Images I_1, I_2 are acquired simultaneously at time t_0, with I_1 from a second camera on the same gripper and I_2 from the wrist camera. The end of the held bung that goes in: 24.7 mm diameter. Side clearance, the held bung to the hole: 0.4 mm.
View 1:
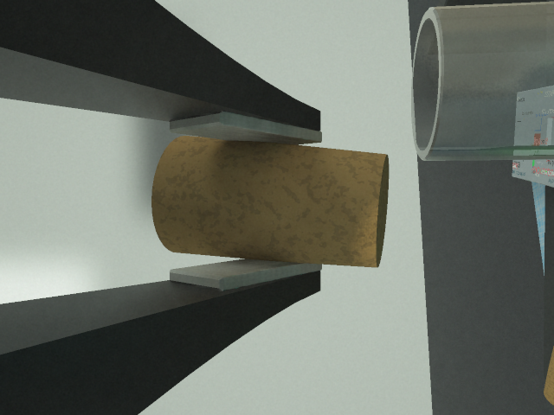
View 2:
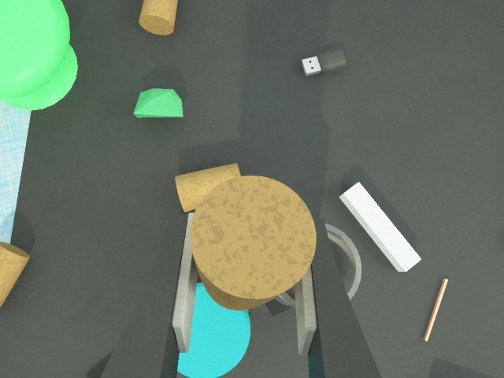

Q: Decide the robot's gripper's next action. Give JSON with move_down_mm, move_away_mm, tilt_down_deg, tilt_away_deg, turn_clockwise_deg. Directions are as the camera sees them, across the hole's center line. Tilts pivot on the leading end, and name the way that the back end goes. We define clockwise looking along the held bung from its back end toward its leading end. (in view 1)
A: {"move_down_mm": -24.3, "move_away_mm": 5.0, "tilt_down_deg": 3, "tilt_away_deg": -11, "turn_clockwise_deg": 0}
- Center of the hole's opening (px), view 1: (423,86)
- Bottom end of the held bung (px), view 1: (383,211)
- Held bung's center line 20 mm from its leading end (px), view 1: (285,202)
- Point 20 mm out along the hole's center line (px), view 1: (322,89)
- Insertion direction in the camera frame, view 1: [0.99, 0.00, -0.11]
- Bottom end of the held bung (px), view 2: (239,272)
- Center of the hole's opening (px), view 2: (316,267)
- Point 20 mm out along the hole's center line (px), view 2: (328,267)
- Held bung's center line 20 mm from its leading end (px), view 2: (244,258)
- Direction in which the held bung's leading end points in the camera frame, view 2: [-0.10, 0.38, 0.92]
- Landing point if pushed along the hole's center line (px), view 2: (239,272)
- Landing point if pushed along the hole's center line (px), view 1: (426,211)

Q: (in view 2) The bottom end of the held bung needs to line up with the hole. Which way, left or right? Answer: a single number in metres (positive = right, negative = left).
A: +0.025

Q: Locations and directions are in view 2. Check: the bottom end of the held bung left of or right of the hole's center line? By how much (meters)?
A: Left, 0.025 m
